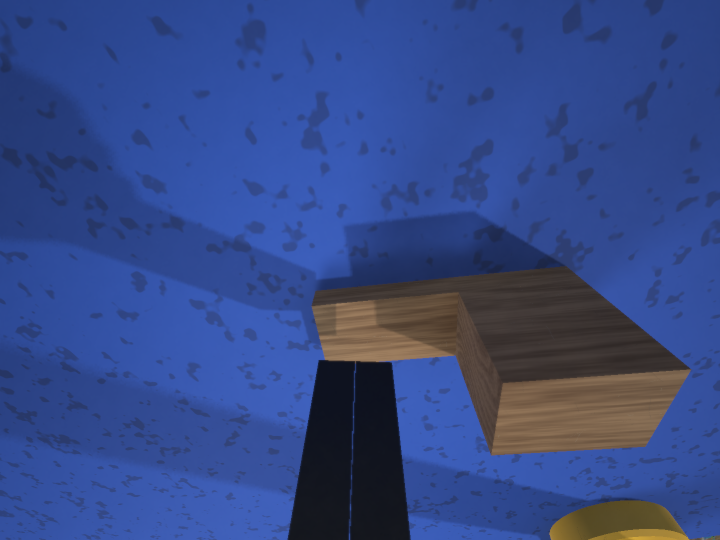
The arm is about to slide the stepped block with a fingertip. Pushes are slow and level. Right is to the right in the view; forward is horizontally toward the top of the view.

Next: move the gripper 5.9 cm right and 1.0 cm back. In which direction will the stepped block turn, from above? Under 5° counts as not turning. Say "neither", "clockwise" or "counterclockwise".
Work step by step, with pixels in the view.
The push goes from (354, 379) to (511, 398).
In the view, it goes mostly right.
The center of mass is at (498, 343). Projected to the push's height, it's at (512, 367).
The push's line passes below the center of mass.
Pushing right, below the center of mass, turns it counterclockwise.
Answer: counterclockwise

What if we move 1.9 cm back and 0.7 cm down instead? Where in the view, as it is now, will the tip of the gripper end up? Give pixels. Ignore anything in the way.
(355, 398)

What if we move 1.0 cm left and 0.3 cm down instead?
(329, 372)

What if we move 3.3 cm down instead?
(356, 320)

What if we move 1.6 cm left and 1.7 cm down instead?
(317, 346)

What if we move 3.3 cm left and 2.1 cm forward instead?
(255, 335)

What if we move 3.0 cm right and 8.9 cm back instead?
(414, 500)
